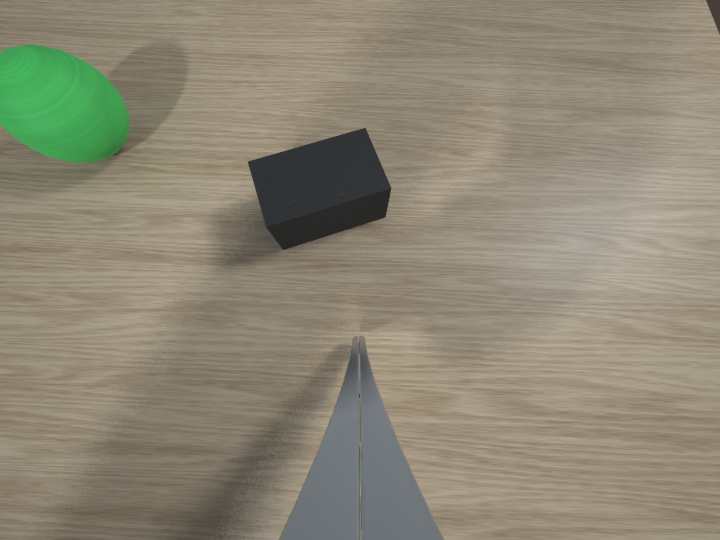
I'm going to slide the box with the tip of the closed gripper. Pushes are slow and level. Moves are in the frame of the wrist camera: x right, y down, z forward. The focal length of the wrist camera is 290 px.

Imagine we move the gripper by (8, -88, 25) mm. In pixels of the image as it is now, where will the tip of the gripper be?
(372, 188)

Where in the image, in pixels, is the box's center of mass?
(322, 191)

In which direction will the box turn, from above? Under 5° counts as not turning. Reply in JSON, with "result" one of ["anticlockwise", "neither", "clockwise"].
{"result": "anticlockwise"}
